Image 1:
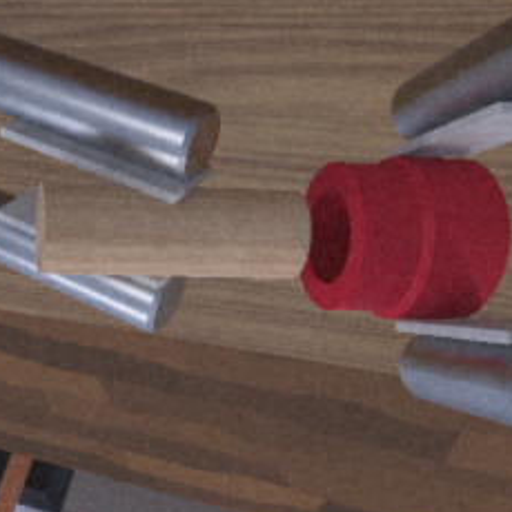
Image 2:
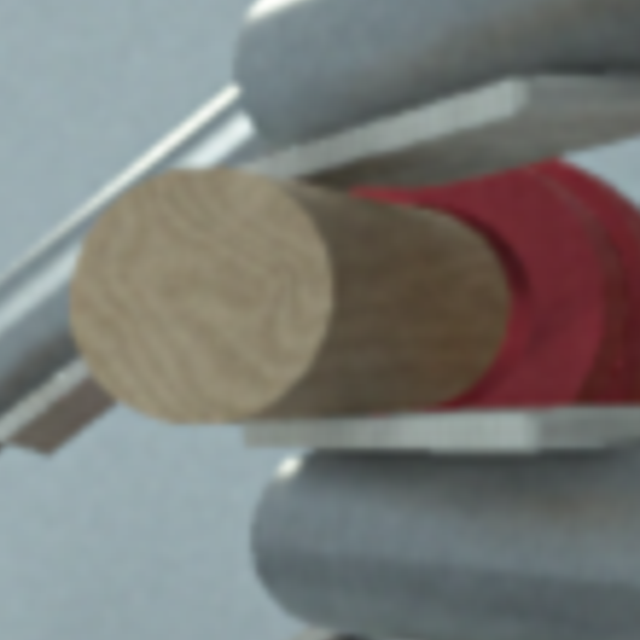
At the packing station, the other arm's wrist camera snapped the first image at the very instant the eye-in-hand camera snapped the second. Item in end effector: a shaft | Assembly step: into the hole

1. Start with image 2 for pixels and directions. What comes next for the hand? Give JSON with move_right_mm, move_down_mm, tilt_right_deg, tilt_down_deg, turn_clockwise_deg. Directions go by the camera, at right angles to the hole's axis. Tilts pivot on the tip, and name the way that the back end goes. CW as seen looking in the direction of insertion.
{"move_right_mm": -0.4, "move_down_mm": 0.0, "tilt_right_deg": 0, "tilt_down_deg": 0, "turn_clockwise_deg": 0}

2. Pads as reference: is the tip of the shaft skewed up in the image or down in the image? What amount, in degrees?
Up, 0.1°
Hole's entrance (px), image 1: (328, 236)
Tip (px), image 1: (291, 234)
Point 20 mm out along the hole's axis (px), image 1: (222, 233)
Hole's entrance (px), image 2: (413, 312)
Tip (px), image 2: (396, 310)
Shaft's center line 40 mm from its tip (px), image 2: (225, 298)
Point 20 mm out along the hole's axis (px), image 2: (343, 307)
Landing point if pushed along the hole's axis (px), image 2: (418, 312)
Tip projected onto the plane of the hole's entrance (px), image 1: (327, 235)
